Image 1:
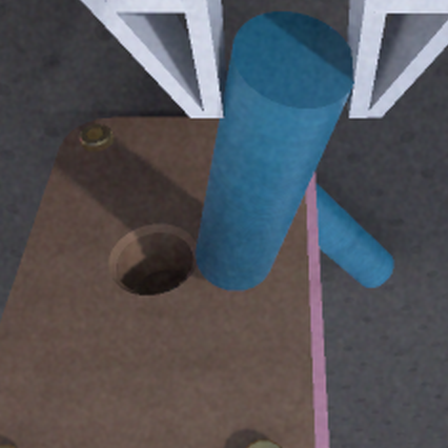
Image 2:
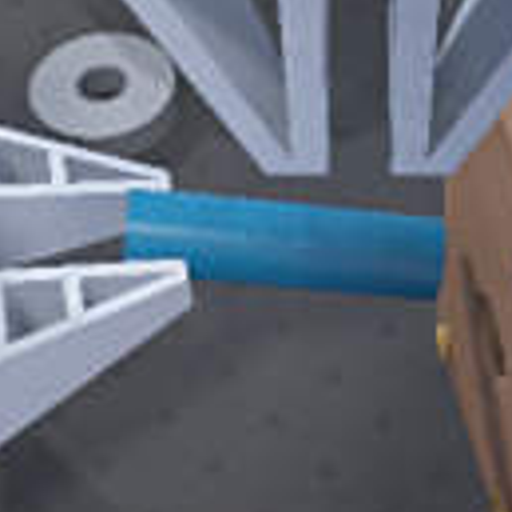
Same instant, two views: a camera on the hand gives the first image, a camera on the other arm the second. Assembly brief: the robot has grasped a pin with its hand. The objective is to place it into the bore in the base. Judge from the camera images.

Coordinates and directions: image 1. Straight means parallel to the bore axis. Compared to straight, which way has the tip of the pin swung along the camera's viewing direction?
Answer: Away from the camera

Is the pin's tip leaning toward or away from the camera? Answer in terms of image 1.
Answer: It's leaning away from the camera.

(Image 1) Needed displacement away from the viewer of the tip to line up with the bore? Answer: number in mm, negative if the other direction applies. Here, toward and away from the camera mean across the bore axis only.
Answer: +4.9

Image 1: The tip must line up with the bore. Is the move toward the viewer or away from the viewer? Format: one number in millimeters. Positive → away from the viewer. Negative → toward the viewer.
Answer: +4.9

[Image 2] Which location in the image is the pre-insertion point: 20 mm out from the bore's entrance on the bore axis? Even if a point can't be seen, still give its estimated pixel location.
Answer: [323, 375]

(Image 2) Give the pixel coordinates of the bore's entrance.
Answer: [489, 339]

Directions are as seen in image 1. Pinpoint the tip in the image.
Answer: [234, 254]

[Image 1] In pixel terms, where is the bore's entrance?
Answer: [154, 258]

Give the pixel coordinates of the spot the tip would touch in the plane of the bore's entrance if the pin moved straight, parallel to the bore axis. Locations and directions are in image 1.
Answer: [236, 271]

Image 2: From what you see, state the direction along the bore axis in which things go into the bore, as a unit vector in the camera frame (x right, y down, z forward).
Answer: [0.97, -0.20, 0.14]

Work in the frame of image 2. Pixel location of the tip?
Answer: [436, 260]

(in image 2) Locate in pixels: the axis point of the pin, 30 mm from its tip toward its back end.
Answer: [184, 235]

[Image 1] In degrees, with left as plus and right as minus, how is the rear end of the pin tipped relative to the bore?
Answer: -9°

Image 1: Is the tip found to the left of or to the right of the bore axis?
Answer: right

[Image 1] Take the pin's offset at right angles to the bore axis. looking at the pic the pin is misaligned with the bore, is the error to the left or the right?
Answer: to the right

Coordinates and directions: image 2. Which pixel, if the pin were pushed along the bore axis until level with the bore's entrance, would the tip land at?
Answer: [465, 254]

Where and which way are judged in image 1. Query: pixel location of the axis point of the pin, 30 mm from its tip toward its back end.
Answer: [280, 108]

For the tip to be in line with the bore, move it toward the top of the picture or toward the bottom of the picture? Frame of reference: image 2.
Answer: down

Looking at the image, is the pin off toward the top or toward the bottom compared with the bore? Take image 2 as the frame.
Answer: It's off toward the top of the image.
